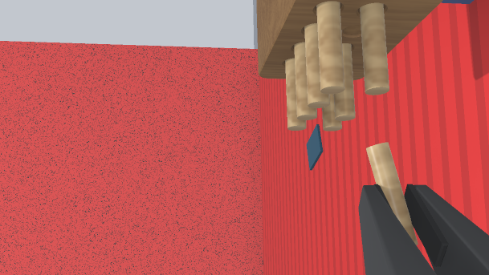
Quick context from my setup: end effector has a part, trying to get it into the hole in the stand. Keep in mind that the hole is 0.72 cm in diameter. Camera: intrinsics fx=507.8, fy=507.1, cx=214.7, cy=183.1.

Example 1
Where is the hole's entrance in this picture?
(355, 31)
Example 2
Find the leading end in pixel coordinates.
(377, 145)
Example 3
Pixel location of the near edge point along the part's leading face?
(377, 144)
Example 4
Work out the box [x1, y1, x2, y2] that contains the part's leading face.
[366, 142, 388, 149]
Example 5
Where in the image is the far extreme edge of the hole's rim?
(355, 36)
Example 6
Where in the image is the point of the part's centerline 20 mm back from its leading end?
(397, 214)
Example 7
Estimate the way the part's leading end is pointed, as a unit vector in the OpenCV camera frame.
[-0.23, -0.96, 0.14]
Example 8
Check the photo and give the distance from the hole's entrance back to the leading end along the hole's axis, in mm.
35.1 mm
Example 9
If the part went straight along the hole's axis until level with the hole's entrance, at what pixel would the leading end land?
(369, 29)
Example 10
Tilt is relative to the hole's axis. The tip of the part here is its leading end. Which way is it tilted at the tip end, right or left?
left
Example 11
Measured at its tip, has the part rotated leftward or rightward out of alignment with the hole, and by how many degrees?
Leftward, 12°
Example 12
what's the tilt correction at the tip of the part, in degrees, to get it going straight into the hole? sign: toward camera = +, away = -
-5°
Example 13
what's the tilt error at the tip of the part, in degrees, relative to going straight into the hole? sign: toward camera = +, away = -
+5°
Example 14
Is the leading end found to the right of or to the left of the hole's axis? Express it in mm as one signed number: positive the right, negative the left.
4.0
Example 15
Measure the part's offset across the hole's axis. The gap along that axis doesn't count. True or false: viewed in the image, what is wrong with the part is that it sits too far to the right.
True
